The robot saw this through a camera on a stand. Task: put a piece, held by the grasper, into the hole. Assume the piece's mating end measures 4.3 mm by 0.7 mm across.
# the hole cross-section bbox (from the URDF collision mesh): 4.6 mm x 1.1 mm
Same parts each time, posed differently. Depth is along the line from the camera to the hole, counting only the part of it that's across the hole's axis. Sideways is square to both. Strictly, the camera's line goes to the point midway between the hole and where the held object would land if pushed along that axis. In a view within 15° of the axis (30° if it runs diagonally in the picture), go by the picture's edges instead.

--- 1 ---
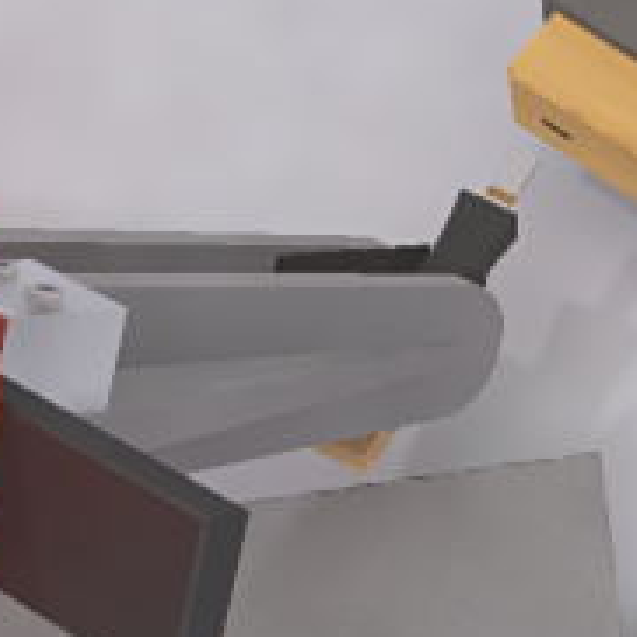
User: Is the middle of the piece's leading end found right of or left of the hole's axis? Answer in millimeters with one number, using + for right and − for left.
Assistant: -0.9
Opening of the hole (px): [557, 129]
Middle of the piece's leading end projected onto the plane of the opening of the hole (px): [556, 120]
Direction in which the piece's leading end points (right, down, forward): [0.45, -0.70, 0.56]
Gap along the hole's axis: 6.4 mm

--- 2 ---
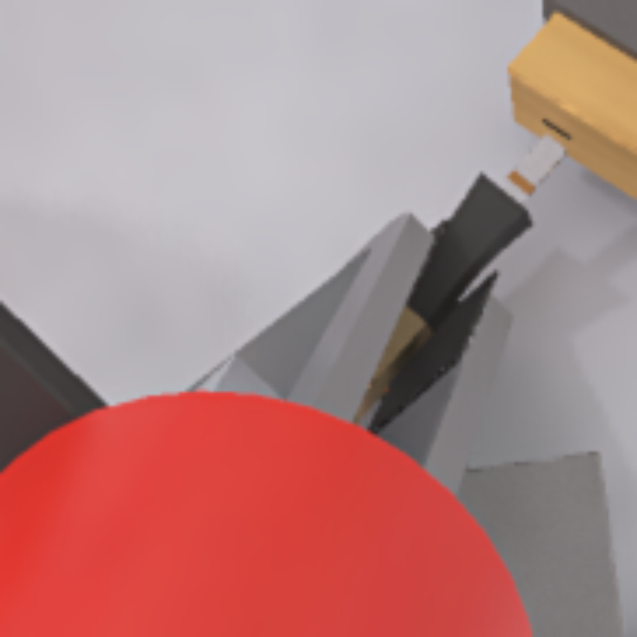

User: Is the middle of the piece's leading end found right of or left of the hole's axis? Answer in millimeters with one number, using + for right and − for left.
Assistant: 1.1
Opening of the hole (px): [557, 129]
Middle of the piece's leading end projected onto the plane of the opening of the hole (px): [562, 136]
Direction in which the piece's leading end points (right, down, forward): [0.64, -0.70, 0.31]
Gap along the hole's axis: 1.3 mm

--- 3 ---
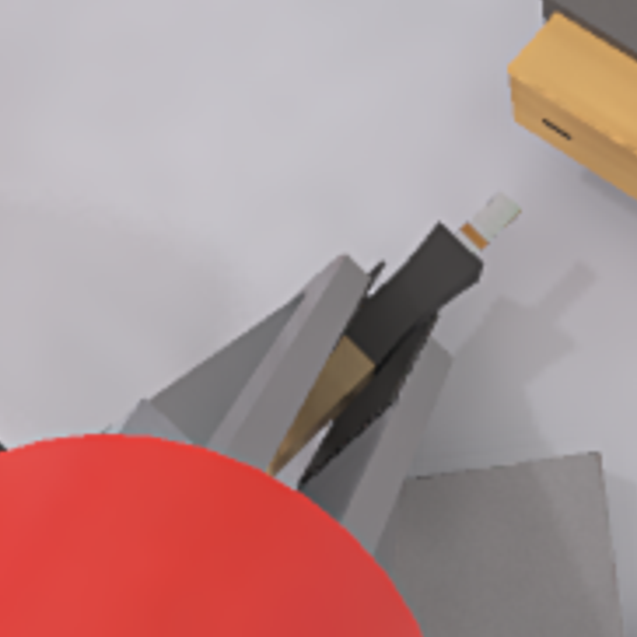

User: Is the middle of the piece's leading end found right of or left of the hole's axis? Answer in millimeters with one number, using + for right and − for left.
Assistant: 1.7
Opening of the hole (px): [557, 129]
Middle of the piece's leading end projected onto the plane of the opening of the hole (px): [559, 145]
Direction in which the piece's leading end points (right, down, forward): [0.65, -0.59, 0.48]
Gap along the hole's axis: 10.8 mm

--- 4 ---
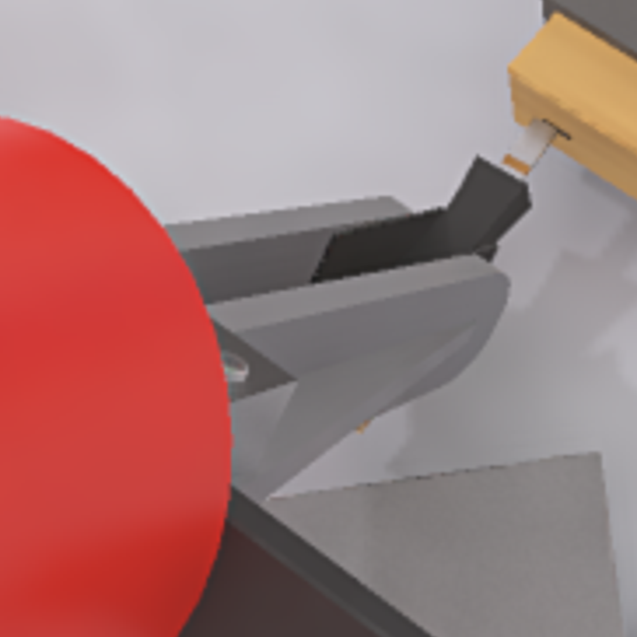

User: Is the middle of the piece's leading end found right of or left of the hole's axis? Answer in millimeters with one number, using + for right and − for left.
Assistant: -1.6
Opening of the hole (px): [557, 129]
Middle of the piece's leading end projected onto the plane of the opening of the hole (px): [548, 123]
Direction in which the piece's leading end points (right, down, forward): [0.53, -0.69, 0.48]
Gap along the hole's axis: 0.3 mm

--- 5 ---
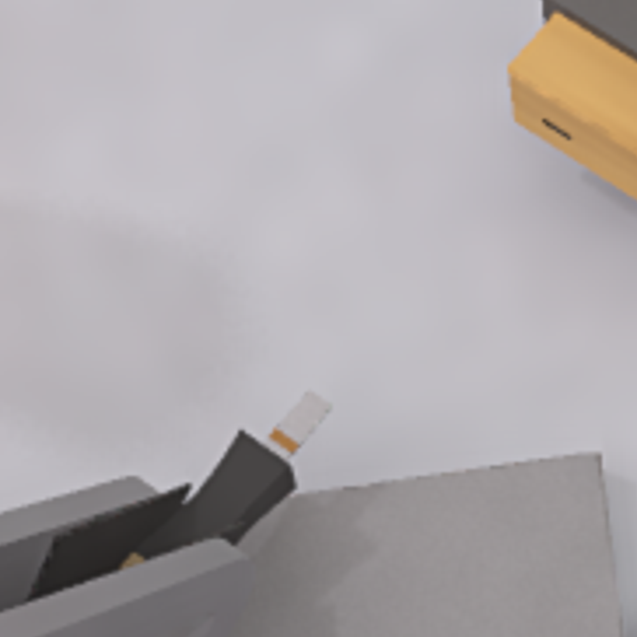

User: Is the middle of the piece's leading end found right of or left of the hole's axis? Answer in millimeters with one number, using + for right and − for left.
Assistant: 0.0
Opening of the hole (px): [557, 129]
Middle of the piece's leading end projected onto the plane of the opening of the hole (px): [557, 129]
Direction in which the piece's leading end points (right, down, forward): [0.58, -0.64, 0.51]
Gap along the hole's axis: 50.1 mm

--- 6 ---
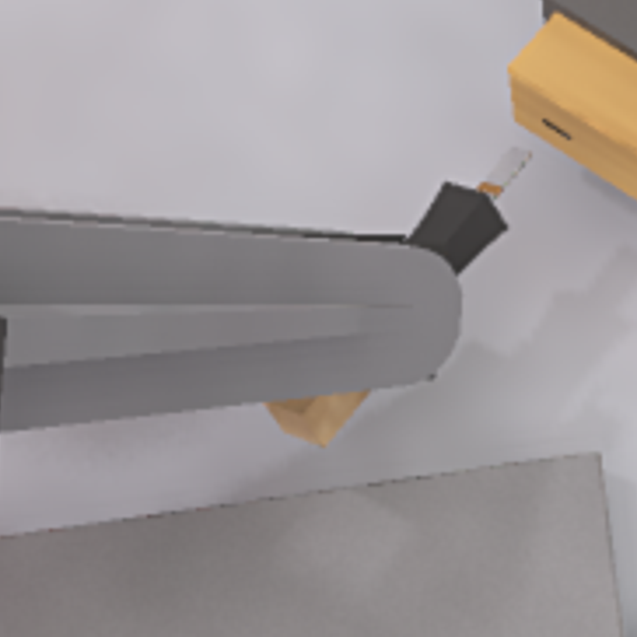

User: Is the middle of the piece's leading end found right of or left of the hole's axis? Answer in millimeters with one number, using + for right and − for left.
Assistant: -1.7
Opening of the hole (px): [557, 129]
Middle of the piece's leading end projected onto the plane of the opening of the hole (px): [550, 118]
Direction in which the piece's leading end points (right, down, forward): [0.55, -0.64, 0.54]
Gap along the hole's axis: 6.4 mm

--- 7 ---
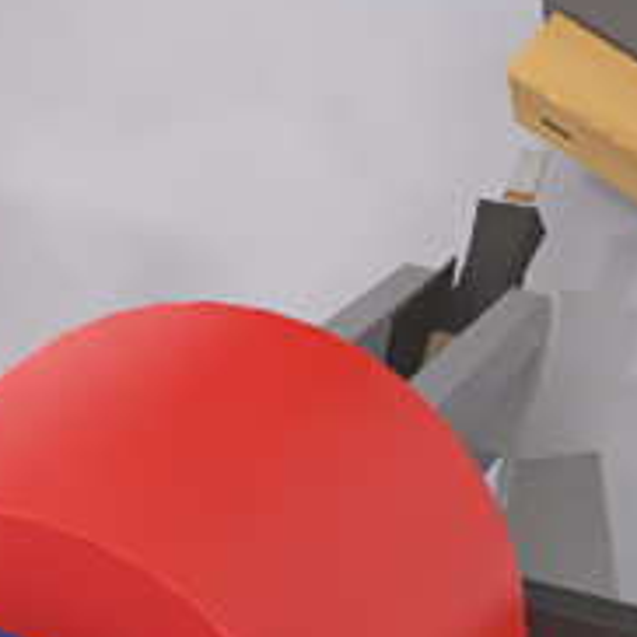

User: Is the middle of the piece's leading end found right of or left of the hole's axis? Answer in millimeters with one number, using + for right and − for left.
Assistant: -0.3
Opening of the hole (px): [557, 129]
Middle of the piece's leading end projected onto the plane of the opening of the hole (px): [553, 130]
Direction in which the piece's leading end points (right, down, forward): [0.25, -0.77, 0.59]
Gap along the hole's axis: 4.1 mm
